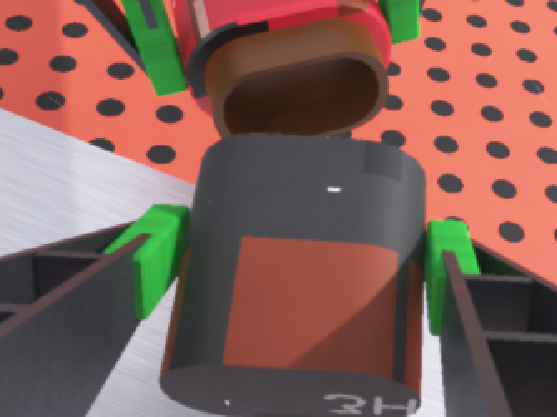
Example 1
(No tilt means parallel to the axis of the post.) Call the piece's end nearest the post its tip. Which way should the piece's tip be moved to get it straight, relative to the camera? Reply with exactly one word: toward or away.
away
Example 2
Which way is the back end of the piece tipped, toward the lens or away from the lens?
Away from the lens
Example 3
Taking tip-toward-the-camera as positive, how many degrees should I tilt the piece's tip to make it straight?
-5 degrees
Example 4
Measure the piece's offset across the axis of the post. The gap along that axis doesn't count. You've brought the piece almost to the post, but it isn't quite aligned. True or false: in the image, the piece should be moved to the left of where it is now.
False
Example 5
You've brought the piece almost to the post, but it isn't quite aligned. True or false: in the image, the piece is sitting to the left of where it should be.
True
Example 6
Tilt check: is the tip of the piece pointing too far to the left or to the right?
right
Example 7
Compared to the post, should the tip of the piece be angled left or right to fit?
Left.
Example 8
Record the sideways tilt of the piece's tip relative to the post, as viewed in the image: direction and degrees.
Right, 19°
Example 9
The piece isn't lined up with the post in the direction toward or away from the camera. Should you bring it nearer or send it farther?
Farther
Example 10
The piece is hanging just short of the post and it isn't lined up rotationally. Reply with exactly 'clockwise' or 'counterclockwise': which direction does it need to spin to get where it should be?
counterclockwise
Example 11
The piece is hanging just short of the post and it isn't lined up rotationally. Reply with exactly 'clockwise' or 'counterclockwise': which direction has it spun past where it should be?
clockwise
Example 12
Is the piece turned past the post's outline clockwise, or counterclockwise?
clockwise
